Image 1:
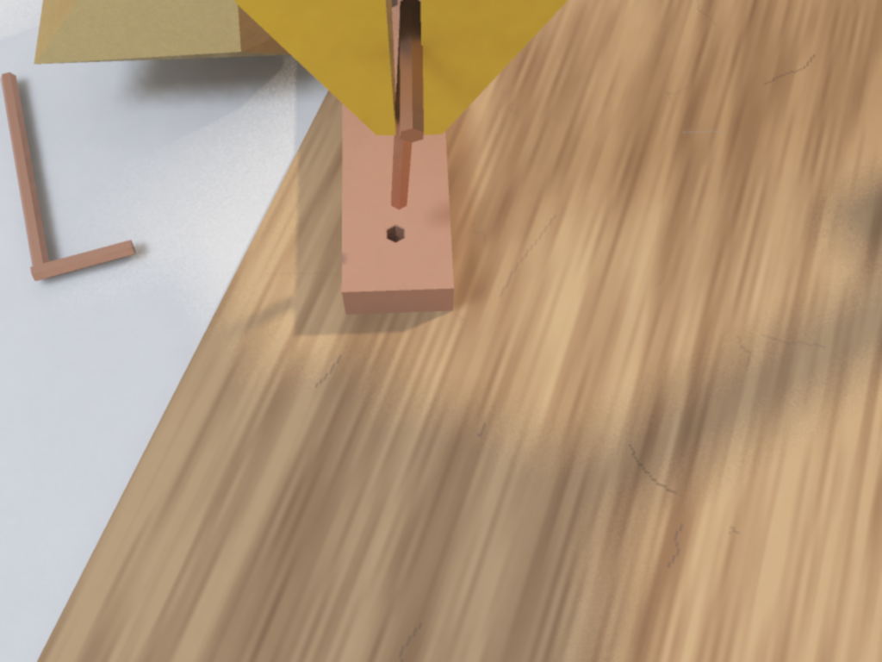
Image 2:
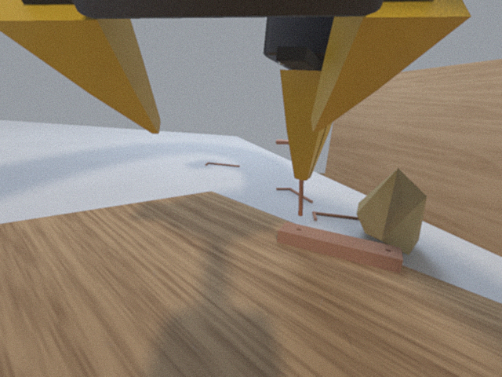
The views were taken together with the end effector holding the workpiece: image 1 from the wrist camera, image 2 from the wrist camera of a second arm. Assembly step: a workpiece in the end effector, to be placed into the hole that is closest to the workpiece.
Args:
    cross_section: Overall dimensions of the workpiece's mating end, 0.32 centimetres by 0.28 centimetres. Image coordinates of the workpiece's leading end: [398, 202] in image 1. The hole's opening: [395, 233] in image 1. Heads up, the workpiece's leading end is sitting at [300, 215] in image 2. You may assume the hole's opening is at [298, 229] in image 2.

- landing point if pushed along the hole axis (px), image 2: [298, 229]
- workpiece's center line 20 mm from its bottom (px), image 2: [301, 187]
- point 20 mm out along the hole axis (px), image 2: [302, 202]
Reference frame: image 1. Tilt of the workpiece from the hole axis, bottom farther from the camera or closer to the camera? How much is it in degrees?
farther, 5.8°
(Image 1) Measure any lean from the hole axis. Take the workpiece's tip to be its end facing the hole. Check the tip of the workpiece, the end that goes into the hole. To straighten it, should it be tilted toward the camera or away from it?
Toward the camera
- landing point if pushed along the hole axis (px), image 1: [400, 233]
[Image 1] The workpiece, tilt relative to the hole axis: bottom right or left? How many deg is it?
left, 3.4°
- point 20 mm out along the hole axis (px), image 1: [390, 170]
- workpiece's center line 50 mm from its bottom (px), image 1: [410, 15]
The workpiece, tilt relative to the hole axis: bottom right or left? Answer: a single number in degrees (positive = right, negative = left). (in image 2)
6.2
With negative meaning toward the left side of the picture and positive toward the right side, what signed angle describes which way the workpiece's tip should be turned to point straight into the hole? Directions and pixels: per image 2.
-6.2°
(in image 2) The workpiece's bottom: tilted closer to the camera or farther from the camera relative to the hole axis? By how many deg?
farther, 2.5°
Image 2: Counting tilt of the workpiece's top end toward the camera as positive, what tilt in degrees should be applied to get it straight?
-2.5°
